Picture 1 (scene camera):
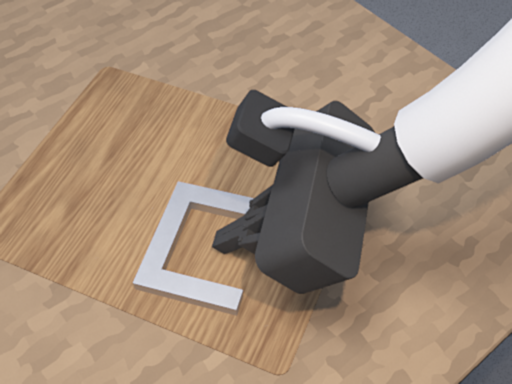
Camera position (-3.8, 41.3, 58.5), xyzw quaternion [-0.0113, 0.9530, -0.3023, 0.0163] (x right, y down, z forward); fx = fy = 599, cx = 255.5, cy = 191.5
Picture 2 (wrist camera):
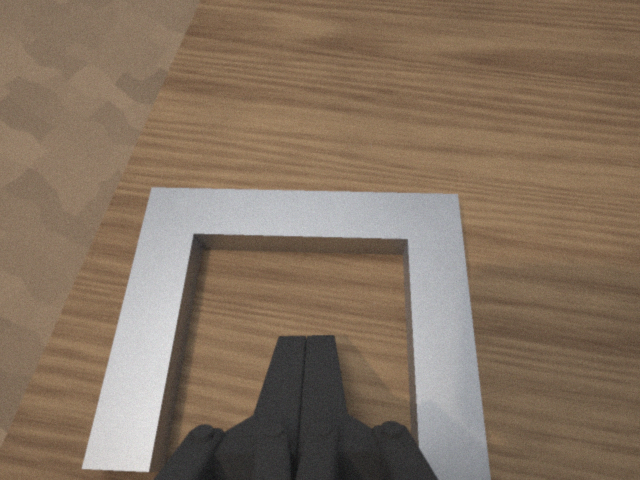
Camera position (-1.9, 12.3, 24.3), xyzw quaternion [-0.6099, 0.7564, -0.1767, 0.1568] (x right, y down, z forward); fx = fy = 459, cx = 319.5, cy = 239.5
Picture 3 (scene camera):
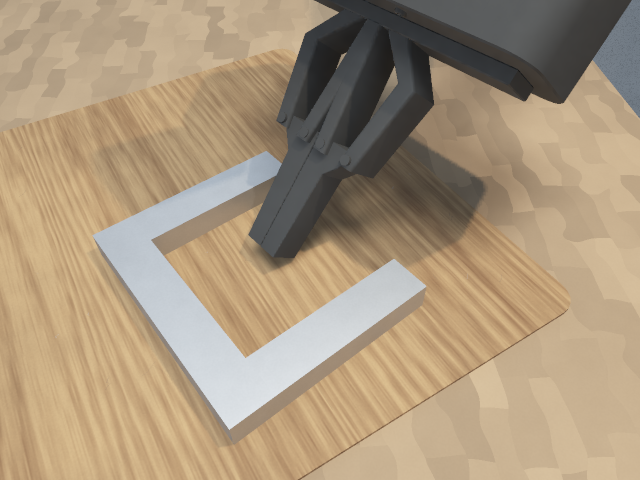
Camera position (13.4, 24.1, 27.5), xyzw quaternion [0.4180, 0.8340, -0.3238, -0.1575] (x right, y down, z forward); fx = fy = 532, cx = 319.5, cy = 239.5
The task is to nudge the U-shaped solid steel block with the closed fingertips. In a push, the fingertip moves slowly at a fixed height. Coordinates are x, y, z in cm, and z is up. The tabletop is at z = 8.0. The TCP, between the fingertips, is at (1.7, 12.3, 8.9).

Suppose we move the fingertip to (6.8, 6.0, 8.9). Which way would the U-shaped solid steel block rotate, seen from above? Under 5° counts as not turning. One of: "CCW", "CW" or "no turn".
CCW

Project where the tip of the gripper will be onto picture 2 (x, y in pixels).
(440, 196)

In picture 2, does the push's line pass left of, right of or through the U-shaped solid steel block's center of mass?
Right of it

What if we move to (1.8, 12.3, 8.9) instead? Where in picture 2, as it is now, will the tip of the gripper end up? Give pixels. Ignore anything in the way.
(306, 352)
